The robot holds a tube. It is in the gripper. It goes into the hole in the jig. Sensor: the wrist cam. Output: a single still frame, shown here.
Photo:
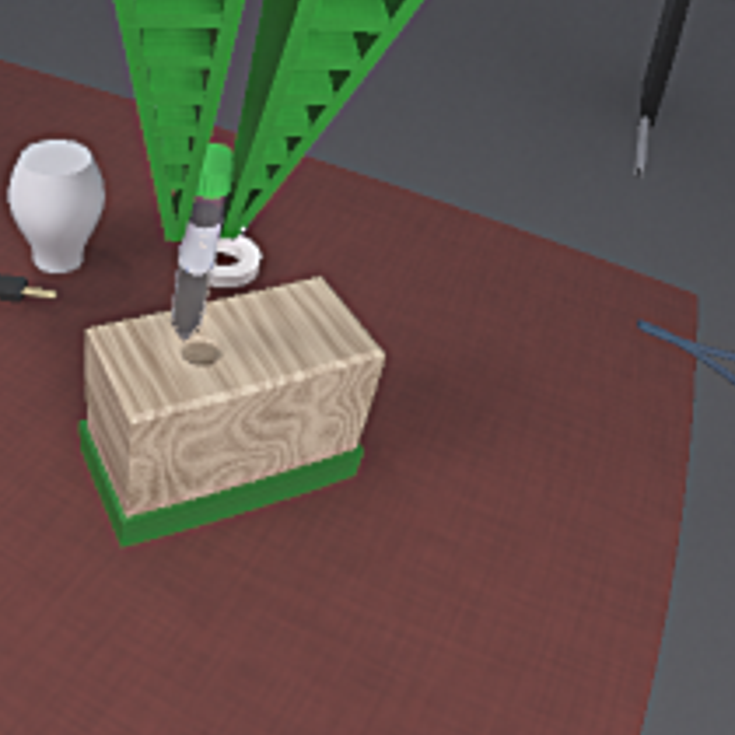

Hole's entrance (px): (201, 351)
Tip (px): (183, 337)
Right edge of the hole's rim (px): (219, 352)
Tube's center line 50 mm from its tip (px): (203, 218)
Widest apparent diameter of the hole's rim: 37 px
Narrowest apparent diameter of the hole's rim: 25 px
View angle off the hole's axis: 47°
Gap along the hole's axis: 5.2 mm
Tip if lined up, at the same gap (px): (202, 337)
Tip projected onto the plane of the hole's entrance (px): (182, 351)

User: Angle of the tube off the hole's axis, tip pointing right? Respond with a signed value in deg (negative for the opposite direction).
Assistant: -3

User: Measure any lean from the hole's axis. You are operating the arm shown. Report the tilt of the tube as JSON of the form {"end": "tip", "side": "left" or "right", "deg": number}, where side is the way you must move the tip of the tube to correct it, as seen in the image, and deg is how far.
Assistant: {"end": "tip", "side": "right", "deg": 3}

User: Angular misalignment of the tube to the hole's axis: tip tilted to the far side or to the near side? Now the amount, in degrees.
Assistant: Far side, 12°

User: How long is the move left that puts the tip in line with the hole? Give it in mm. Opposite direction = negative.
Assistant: -5.4
